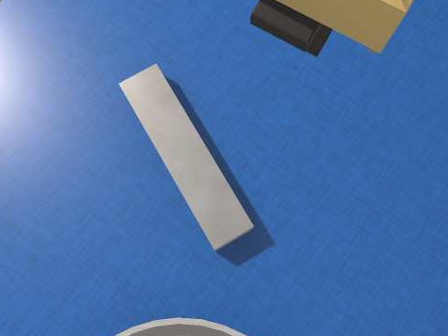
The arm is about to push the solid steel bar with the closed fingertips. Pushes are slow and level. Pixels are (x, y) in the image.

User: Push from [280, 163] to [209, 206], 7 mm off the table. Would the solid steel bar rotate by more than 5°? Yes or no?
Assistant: Yes

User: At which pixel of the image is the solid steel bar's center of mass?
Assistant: [185, 155]

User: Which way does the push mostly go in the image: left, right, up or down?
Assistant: left
